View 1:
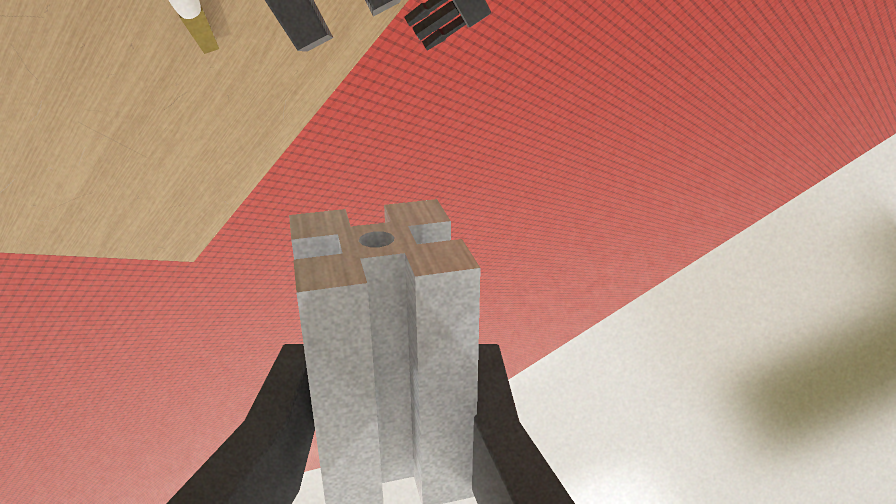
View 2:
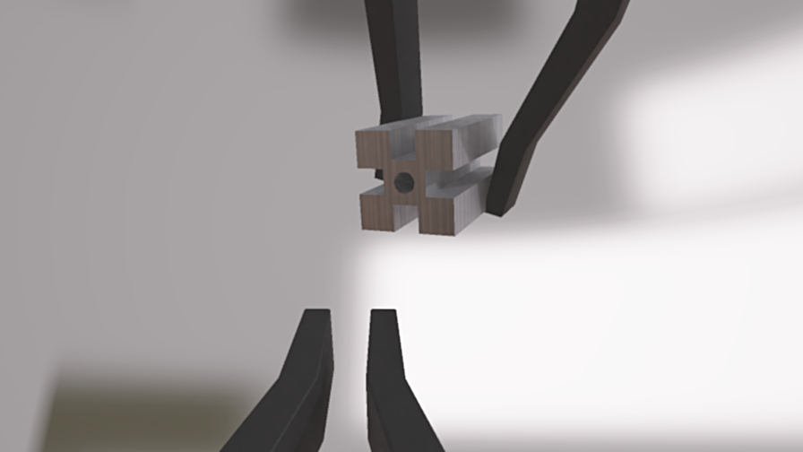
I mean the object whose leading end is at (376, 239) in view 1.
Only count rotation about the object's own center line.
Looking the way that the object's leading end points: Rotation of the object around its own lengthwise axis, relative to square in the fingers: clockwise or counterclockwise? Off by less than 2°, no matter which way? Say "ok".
Clockwise

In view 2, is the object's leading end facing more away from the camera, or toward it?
Toward

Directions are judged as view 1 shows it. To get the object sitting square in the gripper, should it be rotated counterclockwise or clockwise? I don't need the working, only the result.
Clockwise

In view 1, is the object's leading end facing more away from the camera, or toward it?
Toward

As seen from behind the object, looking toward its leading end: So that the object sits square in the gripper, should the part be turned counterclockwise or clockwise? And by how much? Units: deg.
14° counterclockwise
